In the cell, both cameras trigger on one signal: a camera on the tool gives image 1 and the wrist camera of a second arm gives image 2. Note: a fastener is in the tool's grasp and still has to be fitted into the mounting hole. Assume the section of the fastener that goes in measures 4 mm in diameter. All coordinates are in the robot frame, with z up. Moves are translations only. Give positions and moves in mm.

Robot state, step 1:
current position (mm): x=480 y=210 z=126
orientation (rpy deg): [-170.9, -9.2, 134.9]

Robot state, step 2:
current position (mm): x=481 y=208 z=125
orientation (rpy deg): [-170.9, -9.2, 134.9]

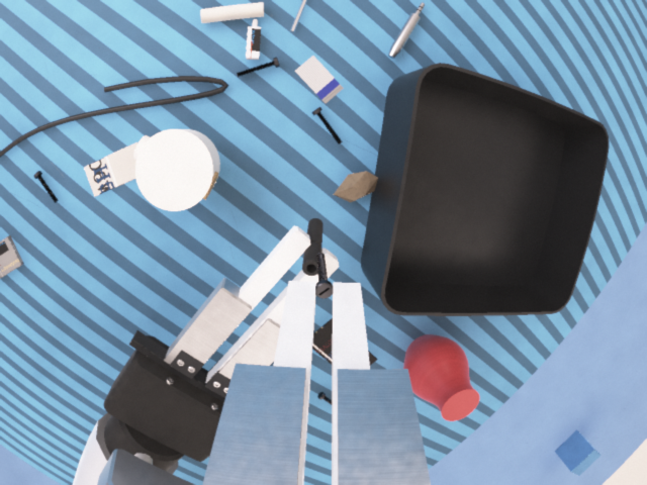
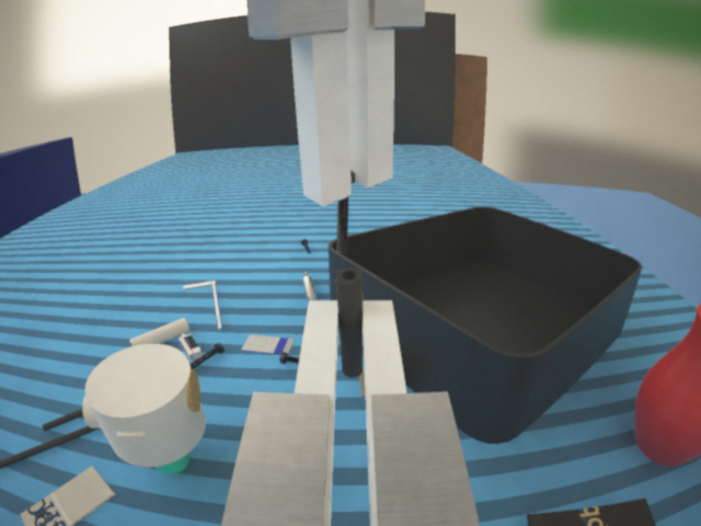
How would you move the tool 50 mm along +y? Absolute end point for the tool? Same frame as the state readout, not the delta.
x=481 y=258 z=125

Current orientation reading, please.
[-170.9, -9.2, 134.9]

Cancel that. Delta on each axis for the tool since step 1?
x=1 y=-2 z=-1
